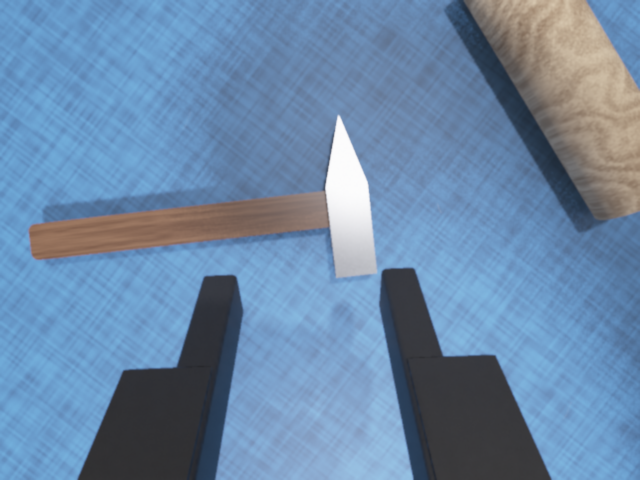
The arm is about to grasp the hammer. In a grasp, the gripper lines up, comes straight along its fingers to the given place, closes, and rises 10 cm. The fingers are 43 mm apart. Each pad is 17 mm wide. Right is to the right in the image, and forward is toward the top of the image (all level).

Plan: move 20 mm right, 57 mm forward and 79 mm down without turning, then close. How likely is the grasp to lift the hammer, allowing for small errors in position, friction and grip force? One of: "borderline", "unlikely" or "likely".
borderline
